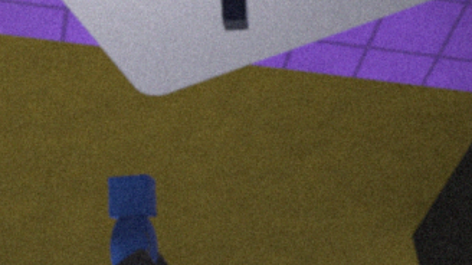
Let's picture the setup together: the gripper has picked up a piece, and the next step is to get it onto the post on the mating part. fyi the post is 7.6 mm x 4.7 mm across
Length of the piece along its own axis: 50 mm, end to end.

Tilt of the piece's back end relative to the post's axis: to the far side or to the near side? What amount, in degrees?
near side, 1 deg

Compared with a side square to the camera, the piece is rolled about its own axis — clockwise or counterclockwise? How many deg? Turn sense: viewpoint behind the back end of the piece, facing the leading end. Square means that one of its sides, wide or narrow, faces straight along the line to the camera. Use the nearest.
counterclockwise, 10 deg

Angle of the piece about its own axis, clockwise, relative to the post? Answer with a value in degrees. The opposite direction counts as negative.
0

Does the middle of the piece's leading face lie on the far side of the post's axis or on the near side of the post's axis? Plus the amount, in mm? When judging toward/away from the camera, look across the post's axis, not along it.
far side, 93.7 mm

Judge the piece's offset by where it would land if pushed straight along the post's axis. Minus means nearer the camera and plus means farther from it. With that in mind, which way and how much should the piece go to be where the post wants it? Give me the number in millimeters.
-93.7 mm

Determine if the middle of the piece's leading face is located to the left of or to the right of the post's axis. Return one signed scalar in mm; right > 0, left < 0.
-25.0

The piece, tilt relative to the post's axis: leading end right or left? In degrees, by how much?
left, 1 deg

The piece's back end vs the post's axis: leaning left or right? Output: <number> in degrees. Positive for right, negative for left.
1

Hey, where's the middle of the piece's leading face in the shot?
(132, 177)

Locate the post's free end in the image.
(236, 25)

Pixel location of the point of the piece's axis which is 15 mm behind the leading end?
(134, 232)

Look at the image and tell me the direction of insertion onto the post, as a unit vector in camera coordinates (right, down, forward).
[-0.05, -0.94, 0.34]

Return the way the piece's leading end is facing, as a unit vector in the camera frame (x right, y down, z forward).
[-0.07, -0.93, 0.36]

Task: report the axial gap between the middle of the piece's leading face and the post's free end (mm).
19.3 mm

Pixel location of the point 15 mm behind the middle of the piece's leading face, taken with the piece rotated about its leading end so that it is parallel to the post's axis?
(133, 233)

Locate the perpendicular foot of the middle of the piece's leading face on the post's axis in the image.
(242, 128)

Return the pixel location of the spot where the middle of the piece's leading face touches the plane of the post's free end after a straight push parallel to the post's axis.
(130, 110)

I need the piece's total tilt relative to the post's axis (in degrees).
2 deg
